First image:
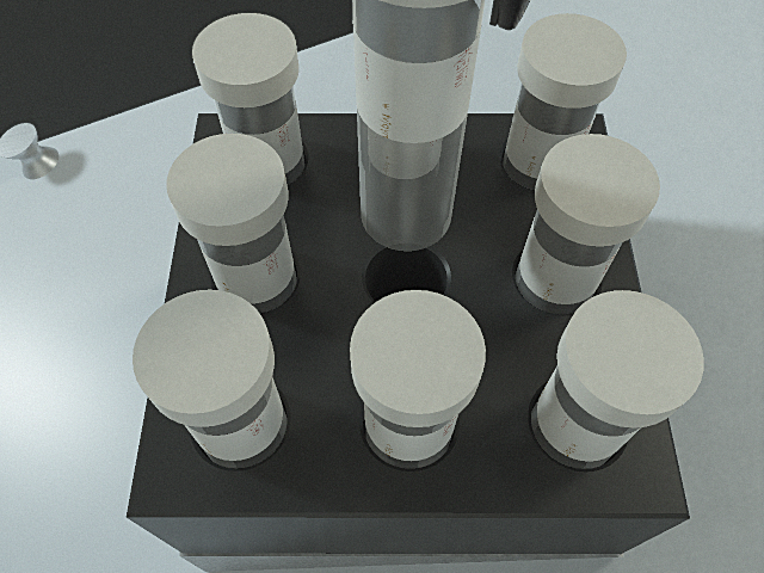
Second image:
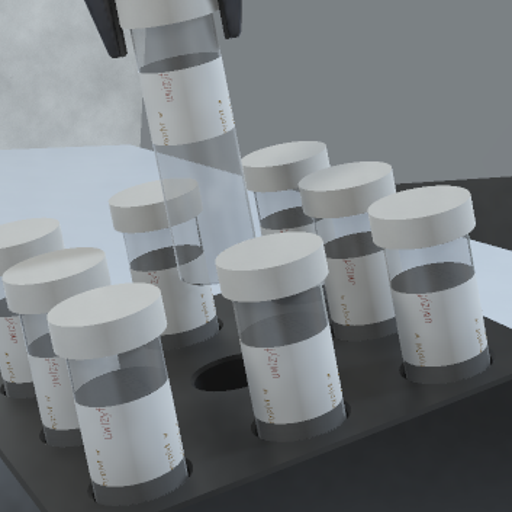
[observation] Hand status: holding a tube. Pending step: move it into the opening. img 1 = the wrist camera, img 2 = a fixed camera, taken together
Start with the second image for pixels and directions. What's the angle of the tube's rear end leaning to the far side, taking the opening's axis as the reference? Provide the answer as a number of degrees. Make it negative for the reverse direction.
0
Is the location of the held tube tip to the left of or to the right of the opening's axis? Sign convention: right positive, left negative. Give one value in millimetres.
1
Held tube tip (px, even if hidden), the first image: (406, 215)
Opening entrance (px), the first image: (406, 276)
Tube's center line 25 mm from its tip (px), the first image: (409, 156)
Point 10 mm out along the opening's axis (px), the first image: (407, 259)
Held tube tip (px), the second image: (220, 271)
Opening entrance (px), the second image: (235, 371)
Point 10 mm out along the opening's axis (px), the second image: (229, 340)
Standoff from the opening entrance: 32 mm
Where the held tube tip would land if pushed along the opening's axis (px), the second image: (240, 370)
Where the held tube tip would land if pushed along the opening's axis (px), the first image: (402, 274)
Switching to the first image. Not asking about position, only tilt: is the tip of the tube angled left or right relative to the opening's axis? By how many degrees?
0°
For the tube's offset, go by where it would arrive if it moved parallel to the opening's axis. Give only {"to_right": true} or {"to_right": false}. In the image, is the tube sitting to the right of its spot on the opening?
{"to_right": false}
